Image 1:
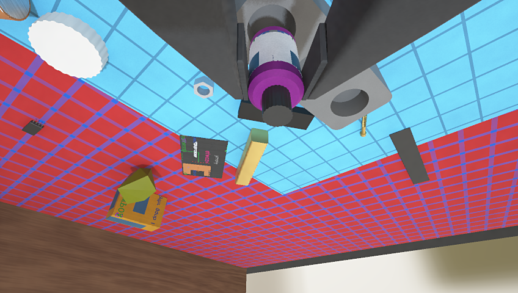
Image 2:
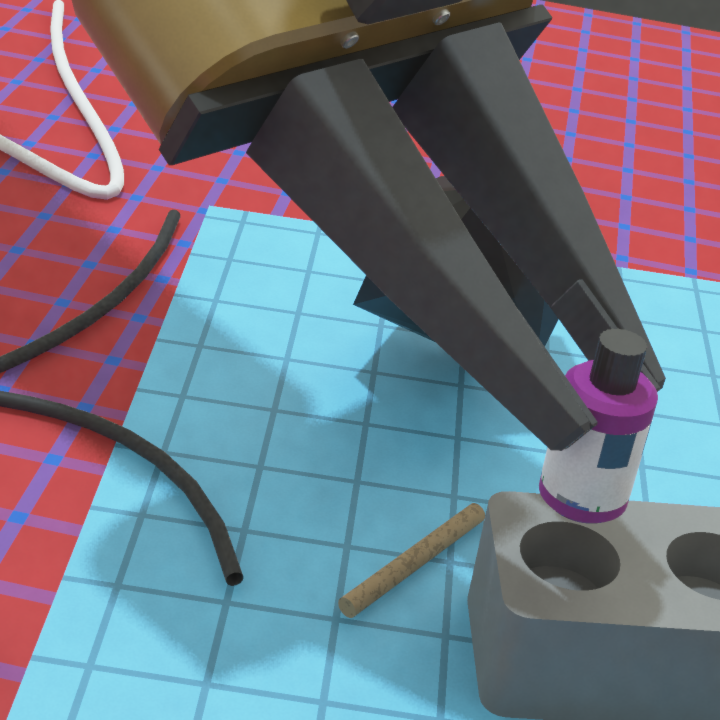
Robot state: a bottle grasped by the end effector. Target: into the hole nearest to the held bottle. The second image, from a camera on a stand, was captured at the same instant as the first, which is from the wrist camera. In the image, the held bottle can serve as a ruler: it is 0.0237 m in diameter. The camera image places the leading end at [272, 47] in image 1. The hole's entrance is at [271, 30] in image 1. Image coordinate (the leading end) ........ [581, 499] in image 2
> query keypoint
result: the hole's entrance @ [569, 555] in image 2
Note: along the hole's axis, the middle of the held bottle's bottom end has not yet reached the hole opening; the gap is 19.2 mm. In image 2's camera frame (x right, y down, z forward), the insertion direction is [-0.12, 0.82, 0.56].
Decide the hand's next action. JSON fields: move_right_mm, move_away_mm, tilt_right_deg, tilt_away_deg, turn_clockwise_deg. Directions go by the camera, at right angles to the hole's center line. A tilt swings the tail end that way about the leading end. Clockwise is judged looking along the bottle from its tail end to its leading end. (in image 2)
{"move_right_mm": 0.8, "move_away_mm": -0.5, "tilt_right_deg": 0, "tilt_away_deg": 0, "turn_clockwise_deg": 0}
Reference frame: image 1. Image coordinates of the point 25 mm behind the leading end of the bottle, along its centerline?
[274, 77]
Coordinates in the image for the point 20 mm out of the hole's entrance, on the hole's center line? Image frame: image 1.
[272, 49]
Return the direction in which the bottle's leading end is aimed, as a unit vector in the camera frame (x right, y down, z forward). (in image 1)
[0.00, -0.79, 0.61]
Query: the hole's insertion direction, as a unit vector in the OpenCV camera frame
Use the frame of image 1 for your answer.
[0.00, -0.79, 0.61]
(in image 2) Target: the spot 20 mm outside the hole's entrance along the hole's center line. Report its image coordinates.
[585, 498]
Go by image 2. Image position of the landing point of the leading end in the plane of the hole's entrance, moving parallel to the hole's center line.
[567, 553]
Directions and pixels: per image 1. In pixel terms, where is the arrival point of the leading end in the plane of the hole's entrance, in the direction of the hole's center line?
[271, 29]
